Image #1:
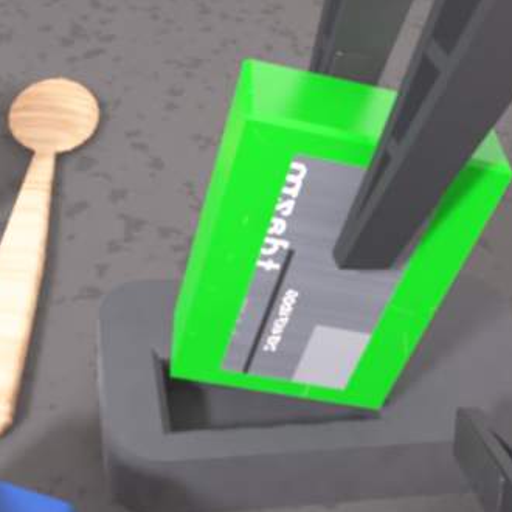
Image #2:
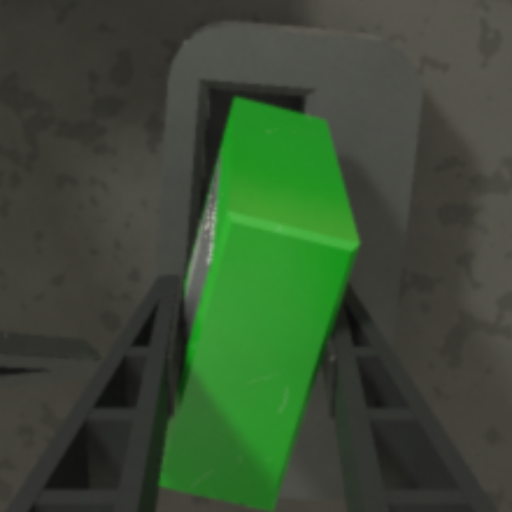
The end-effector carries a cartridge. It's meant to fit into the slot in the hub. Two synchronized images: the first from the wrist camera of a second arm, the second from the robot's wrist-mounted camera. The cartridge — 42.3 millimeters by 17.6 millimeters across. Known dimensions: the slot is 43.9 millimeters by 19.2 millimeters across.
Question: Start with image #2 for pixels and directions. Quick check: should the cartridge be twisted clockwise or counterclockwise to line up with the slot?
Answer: counterclockwise

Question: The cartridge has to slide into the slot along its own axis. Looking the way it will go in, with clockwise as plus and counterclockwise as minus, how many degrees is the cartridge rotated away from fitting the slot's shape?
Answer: +10°

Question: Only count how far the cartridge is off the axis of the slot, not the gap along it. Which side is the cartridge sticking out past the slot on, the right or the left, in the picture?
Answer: right

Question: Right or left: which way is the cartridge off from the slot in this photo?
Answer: It's off to the right.

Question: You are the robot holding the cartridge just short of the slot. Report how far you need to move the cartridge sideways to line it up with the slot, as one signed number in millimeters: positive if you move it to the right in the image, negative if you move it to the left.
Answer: -0.6 mm

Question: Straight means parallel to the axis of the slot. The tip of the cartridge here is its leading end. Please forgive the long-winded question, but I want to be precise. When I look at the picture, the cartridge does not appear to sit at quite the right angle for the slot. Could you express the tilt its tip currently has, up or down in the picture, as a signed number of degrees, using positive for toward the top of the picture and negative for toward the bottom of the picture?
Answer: +7°

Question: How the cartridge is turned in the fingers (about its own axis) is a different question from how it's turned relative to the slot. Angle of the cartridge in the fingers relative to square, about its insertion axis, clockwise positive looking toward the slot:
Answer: +15°

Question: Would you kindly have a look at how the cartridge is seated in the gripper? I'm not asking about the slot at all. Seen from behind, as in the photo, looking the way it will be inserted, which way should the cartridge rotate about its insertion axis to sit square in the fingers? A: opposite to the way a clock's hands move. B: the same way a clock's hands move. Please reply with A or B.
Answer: A
